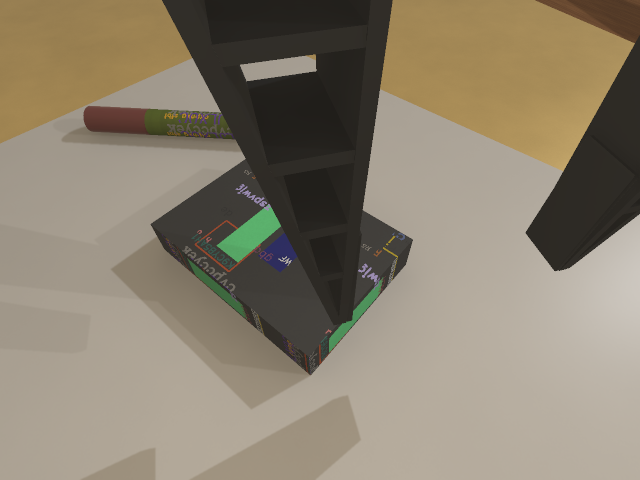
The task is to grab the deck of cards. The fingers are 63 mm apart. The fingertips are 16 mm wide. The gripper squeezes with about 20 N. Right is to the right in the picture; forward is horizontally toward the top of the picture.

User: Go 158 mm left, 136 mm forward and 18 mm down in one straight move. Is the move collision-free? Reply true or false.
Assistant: true
